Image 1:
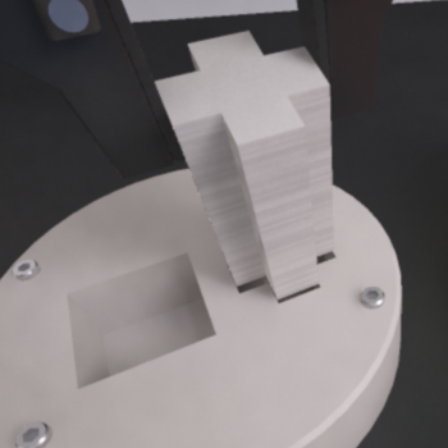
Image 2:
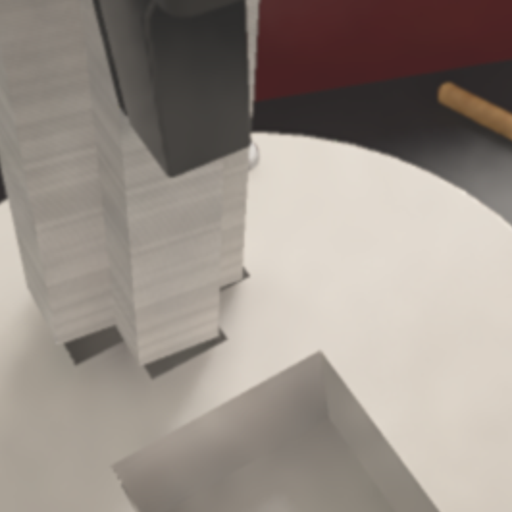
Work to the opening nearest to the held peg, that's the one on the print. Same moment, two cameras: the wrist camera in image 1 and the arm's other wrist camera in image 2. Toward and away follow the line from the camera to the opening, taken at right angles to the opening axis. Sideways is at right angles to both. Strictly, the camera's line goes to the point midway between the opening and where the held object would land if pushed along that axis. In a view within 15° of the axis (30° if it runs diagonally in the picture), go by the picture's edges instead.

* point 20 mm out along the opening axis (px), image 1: (267, 208)
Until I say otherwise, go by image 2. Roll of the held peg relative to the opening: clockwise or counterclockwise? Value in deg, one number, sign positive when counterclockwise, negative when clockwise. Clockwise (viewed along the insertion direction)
0
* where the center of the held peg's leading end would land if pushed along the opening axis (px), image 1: (281, 258)
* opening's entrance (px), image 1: (282, 261)
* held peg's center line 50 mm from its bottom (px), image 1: (248, 108)
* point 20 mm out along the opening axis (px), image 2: (114, 203)
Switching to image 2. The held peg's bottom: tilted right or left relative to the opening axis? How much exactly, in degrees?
left, 12°
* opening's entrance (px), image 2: (148, 292)
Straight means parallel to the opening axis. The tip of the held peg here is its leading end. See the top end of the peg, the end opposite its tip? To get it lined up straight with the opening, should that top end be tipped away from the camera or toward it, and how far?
Toward the camera, 2 degrees.
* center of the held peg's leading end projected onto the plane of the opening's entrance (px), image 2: (142, 295)
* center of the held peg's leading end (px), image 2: (137, 282)
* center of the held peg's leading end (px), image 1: (279, 251)
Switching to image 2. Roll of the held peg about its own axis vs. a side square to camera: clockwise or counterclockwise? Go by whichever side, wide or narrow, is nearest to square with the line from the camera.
counterclockwise
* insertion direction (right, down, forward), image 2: [0.04, 0.56, 0.83]
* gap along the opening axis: 0.31 cm
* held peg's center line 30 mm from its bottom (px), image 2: (125, 118)
